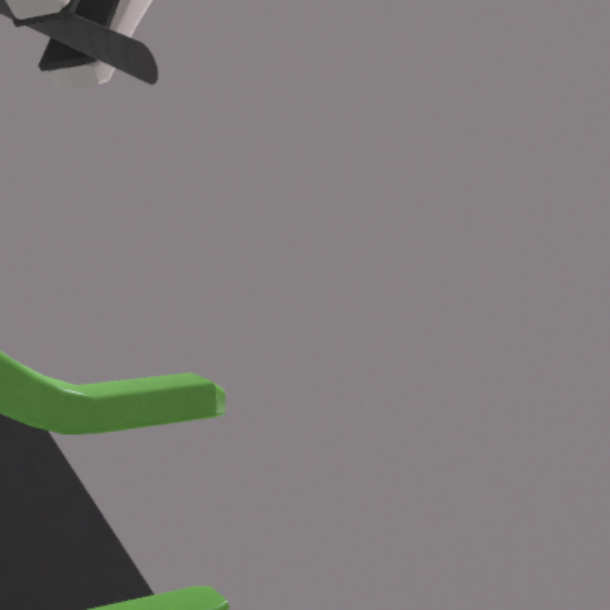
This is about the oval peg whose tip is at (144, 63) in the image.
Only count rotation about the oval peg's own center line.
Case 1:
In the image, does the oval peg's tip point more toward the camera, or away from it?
toward
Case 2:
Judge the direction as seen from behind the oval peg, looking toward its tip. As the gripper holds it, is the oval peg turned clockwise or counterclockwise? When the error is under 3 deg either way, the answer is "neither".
neither
